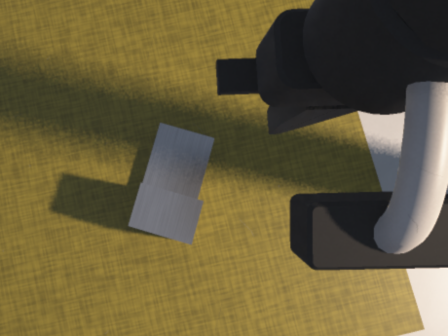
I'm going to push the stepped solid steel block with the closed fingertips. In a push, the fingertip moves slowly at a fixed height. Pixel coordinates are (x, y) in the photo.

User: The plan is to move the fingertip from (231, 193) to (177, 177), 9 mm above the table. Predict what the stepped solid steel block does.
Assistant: It slides, and turns counterclockwise by about 30° (seen from above).
